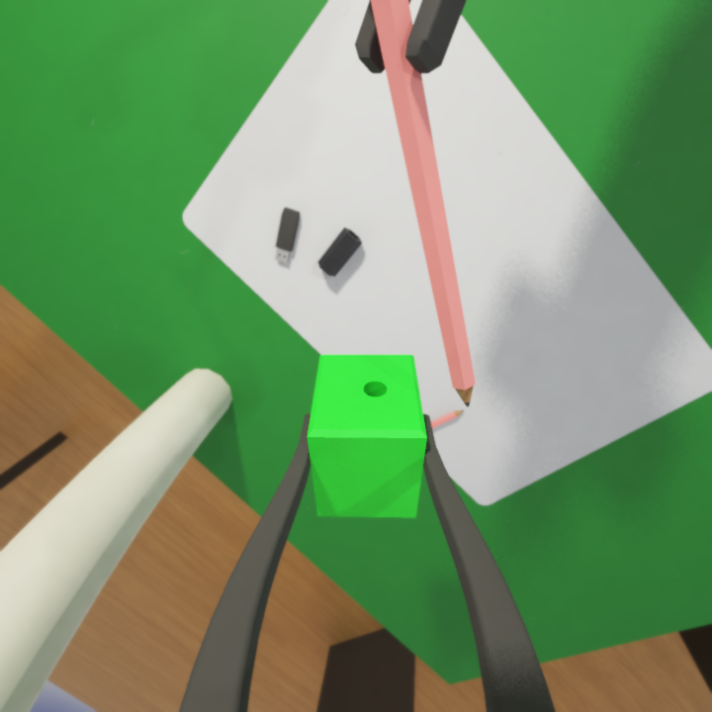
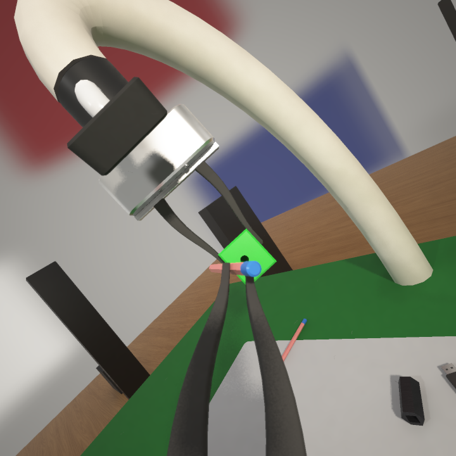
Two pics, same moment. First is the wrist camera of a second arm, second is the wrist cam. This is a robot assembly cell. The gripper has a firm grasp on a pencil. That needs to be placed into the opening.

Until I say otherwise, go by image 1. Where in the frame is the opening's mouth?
(375, 388)

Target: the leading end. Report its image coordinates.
(467, 406)

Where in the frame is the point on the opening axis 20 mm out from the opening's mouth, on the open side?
(376, 342)

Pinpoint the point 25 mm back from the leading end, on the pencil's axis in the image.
(454, 337)

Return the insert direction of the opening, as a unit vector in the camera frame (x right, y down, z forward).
[0.02, 0.80, 0.60]

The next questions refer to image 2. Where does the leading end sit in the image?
(211, 268)

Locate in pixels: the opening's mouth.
(244, 259)

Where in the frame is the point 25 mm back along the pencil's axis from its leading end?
(216, 268)

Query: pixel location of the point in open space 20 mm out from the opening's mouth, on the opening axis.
(245, 261)

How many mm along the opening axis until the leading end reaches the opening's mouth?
7.3 mm

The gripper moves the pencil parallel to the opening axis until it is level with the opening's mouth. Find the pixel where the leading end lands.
(211, 267)

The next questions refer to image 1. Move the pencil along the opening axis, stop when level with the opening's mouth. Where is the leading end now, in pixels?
(464, 422)

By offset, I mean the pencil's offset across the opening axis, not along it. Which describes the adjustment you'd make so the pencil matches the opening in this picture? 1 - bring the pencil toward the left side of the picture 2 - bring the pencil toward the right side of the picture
1

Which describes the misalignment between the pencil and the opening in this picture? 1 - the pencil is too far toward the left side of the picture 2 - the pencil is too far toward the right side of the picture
2

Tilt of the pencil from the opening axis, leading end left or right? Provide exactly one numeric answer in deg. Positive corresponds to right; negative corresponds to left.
17

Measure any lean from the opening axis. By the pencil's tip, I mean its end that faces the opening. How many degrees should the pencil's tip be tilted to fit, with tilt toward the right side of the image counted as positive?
-17°

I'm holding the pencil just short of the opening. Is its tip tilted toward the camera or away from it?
Toward the camera.

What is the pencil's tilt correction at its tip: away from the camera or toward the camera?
The tip needs 3° away from the camera.

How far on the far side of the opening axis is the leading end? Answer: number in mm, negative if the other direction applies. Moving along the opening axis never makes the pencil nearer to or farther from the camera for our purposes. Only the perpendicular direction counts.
-10.8

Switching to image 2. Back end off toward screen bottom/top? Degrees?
Toward screen top, 7°

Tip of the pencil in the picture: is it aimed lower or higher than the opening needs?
lower
